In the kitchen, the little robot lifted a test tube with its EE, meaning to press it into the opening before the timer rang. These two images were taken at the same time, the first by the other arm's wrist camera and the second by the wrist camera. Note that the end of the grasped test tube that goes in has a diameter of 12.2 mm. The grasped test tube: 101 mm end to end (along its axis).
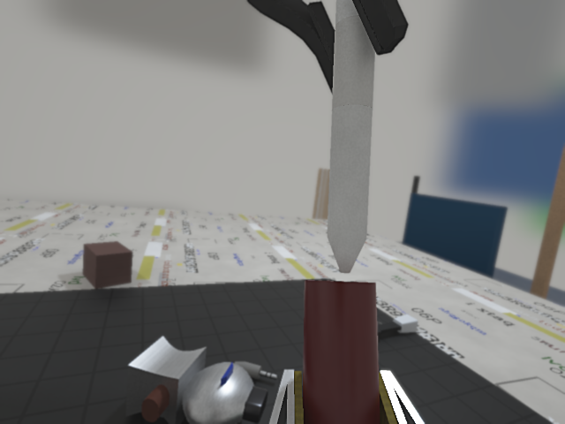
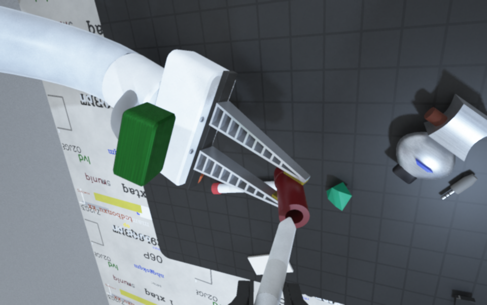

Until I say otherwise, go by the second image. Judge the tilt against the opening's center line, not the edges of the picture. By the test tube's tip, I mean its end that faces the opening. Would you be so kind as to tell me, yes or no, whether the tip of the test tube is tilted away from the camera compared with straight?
Yes
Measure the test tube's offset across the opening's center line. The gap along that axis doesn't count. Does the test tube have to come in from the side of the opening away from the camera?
No
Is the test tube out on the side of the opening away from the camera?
No
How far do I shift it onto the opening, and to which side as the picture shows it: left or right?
4 mm to the right
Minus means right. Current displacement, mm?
4 mm
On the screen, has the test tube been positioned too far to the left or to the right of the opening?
It has been positioned too far to the left.
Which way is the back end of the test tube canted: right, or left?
It's canted left.
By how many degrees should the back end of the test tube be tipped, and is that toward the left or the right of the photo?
12.5°, toward the right.
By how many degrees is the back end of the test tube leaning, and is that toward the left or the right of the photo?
12.5°, toward the left.
